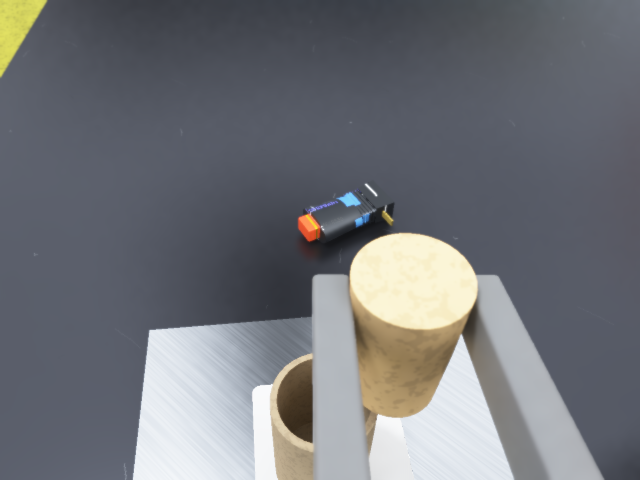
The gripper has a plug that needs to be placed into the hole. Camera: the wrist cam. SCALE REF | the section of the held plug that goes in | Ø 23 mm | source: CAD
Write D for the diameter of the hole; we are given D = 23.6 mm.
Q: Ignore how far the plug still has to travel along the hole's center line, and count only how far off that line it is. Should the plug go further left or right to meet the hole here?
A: left
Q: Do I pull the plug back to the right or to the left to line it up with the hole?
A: left
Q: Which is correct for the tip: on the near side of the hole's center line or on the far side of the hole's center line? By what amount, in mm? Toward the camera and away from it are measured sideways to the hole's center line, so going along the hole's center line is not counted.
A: far side, 3.9 mm
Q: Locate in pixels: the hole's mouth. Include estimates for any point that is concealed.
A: (324, 398)
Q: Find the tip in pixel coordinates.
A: (392, 378)
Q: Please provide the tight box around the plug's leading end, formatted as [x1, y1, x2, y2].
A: [349, 342, 435, 418]
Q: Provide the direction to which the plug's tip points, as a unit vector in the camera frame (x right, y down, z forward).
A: [-0.02, 0.71, 0.71]
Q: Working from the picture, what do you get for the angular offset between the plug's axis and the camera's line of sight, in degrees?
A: 32°
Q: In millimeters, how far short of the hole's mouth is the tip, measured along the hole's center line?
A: 8.0 mm
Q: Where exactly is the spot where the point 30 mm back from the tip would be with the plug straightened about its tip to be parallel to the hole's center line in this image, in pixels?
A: (409, 301)
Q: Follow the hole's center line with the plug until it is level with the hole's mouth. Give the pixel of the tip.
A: (388, 394)
